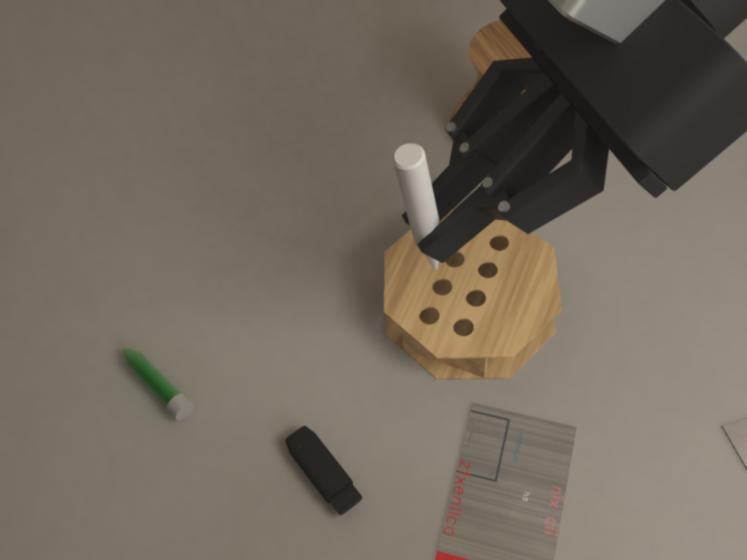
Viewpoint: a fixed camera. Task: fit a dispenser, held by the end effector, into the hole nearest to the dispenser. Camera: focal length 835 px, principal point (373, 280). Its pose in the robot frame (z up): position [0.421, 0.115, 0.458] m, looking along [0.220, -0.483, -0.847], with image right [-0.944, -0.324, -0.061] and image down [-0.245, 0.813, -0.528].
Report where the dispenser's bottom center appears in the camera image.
(435, 268)
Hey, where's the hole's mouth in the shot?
(429, 315)
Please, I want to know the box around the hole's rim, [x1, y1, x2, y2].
[419, 306, 439, 324]
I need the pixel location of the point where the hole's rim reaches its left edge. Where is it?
(419, 315)
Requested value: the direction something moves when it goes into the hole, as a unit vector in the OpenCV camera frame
[0.06, 0.53, 0.85]
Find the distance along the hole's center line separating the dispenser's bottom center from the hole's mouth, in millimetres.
44.1 mm
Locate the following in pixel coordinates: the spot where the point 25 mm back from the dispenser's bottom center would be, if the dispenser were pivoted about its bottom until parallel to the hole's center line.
(435, 238)
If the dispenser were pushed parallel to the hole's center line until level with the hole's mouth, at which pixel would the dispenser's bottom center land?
(435, 313)
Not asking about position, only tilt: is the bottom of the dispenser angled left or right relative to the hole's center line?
Right
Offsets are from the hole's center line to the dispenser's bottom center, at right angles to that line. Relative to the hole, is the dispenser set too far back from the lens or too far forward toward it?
Too far back from the lens, 1.3 mm.
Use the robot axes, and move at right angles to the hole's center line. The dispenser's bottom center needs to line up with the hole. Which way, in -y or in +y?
+y
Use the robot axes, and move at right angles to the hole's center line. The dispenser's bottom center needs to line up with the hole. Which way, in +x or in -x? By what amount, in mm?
+x, 2.7 mm
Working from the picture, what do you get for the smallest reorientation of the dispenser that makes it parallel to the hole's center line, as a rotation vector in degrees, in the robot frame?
[5, -6, 0]
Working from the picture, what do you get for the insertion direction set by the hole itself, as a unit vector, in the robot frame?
[0.00, 0.00, -1.00]
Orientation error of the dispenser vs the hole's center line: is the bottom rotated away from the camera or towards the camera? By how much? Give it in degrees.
Away, 3°
